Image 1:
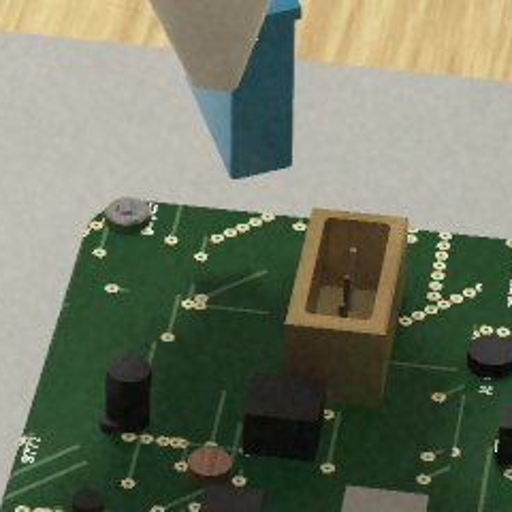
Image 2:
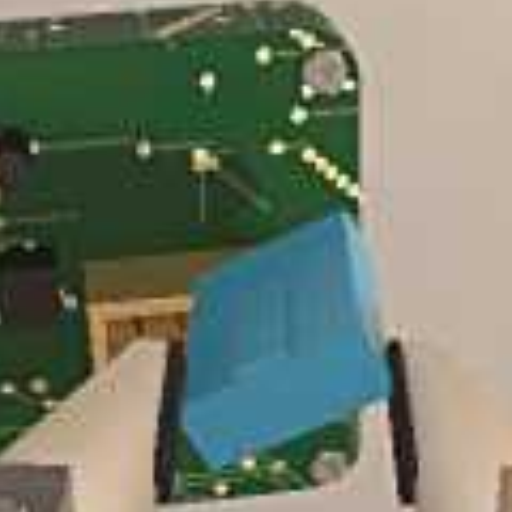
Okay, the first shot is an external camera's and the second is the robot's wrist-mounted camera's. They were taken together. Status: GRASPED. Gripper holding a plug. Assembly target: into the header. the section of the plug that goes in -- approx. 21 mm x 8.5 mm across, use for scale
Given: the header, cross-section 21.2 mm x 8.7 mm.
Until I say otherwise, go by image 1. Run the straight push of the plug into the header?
No. Tilt the plug's tail end 10 degrees away from the viewer, pivoting on its leading end. Turn it 26 degrees clockwise, as seen from its tail end. Move the plug 15 mm to the right and 14 mm toward the viewer. Then push it straight in.
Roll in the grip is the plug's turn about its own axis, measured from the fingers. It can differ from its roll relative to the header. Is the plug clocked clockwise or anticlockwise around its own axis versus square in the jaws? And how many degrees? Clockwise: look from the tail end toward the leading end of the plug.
28 degrees anticlockwise
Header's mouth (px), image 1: (348, 267)
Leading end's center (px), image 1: (238, 120)
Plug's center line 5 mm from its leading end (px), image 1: (238, 93)
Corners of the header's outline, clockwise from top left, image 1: (325, 216), (391, 223), (371, 320), (303, 313)
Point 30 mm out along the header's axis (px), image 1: (360, 75)
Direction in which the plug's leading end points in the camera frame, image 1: [0.07, 0.61, 0.79]
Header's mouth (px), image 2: (184, 338)
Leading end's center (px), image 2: (284, 269)
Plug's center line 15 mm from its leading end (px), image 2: (284, 333)
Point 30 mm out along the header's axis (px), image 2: (212, 472)
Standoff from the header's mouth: 13 mm
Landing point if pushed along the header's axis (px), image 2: (268, 221)
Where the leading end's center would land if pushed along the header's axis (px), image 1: (235, 200)
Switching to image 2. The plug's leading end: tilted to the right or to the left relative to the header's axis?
Right
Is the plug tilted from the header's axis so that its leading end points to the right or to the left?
Right
